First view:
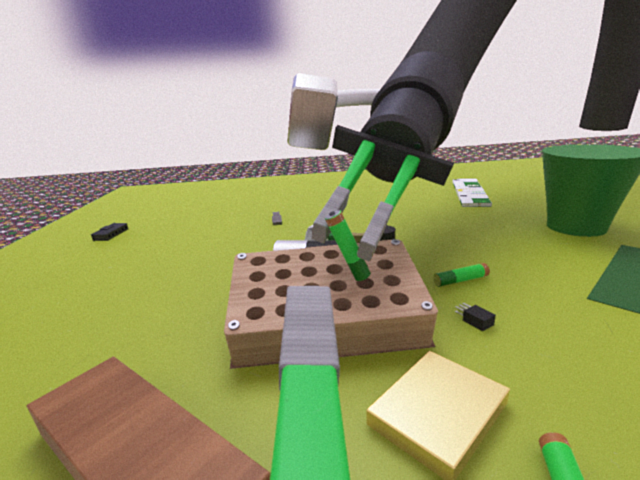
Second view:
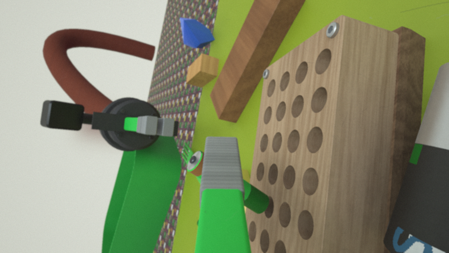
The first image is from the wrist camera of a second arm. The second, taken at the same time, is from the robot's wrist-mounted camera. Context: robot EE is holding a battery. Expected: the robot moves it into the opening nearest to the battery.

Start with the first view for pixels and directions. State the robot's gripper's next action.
Swing the battery's tail end 25° right and 10° closer to the camera, pivoting on its leading end. Move the battery 1 mm right and 1 mm closer to the camera. Then guide it straight in.

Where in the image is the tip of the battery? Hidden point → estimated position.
(363, 276)

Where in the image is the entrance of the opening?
(365, 283)

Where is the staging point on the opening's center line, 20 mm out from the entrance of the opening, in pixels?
(366, 256)

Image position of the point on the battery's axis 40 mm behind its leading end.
(335, 220)

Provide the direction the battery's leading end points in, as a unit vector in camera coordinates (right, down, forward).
[0.44, 0.83, 0.33]

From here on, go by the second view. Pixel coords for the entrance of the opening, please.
(268, 207)

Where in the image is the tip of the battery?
(261, 204)

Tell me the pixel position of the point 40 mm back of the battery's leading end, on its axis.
(201, 164)

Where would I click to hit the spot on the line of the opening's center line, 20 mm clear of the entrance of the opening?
(231, 202)

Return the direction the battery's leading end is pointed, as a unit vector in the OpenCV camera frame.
[0.73, 0.55, 0.40]

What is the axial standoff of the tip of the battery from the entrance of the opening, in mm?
5 mm

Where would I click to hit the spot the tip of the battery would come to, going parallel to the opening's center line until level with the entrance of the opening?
(269, 205)

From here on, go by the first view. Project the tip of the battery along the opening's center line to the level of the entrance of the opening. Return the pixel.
(362, 282)

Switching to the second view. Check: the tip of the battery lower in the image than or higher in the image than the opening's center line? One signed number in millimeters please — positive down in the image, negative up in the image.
-1
